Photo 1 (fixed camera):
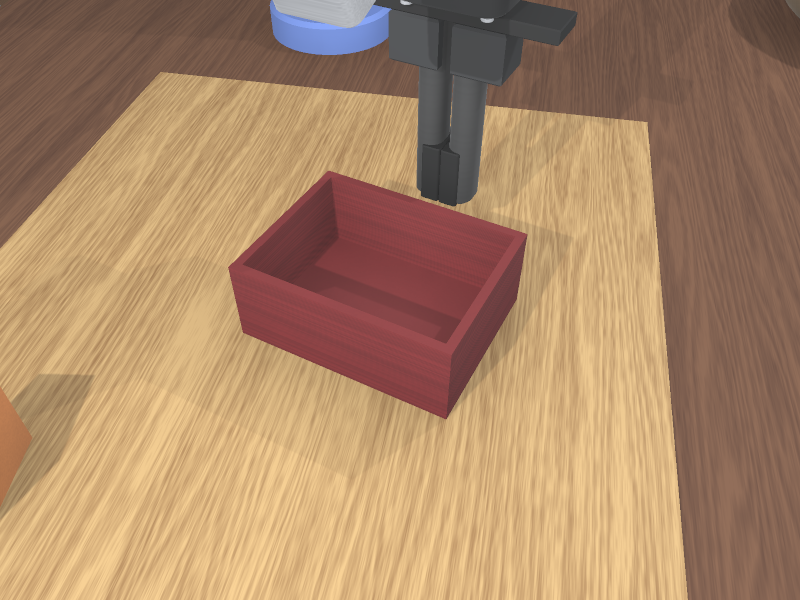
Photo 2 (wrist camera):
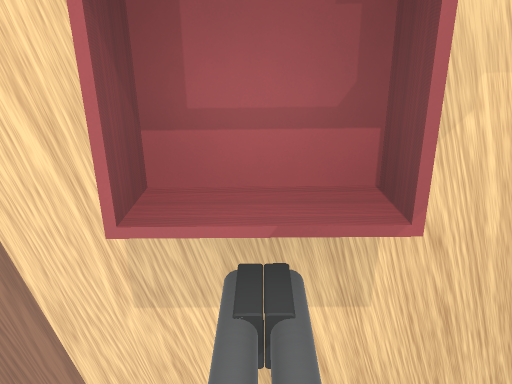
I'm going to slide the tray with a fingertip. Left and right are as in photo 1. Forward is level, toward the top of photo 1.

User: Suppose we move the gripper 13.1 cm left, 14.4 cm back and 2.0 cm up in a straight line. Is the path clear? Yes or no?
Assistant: No
